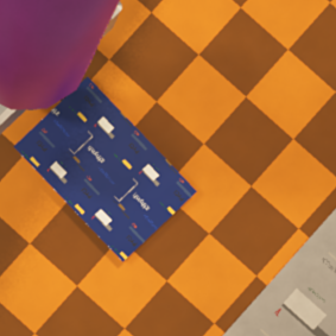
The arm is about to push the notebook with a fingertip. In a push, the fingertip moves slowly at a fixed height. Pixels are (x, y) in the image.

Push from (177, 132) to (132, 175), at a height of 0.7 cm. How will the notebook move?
It slides, and turns clockwise by about 15° (seen from above).
